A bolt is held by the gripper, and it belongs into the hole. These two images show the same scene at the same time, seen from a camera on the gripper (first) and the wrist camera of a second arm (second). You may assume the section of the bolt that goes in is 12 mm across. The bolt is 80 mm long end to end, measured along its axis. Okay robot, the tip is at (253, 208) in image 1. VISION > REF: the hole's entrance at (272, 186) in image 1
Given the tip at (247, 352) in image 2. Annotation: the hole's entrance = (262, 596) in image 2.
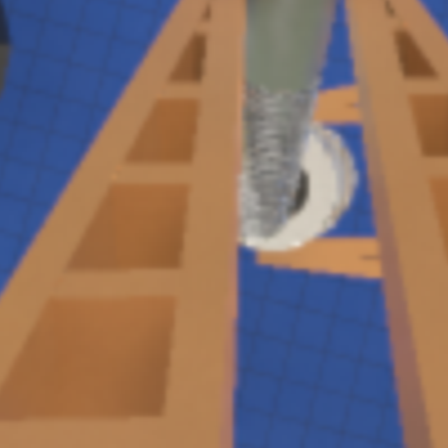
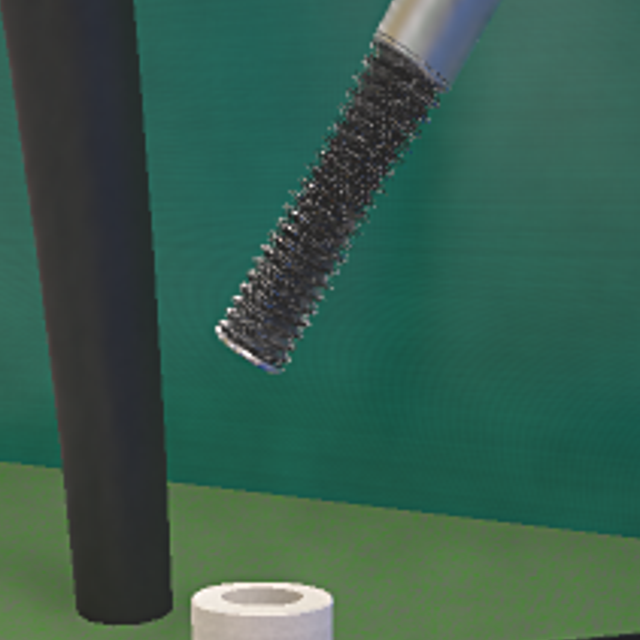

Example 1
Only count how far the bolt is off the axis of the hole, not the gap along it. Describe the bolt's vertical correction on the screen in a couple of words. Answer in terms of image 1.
Move it up

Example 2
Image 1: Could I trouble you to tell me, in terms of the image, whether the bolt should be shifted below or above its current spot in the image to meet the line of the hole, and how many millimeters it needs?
Above, 2 mm

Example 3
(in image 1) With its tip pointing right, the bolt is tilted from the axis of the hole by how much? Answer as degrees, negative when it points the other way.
-9

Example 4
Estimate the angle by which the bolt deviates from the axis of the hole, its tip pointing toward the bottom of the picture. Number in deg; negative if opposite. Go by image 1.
31
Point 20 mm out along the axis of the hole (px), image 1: (263, 189)
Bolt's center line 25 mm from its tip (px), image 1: (268, 121)
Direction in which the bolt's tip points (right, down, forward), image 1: [-0.10, 0.61, 0.78]
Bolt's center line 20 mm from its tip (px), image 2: (322, 221)
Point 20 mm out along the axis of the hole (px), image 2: (262, 470)
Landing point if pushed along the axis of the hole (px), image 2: (248, 596)
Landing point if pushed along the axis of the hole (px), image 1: (273, 199)

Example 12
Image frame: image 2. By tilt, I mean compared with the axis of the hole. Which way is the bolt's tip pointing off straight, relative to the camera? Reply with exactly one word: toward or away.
away

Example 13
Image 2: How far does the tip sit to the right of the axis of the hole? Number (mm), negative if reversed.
-2

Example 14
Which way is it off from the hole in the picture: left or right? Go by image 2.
Left
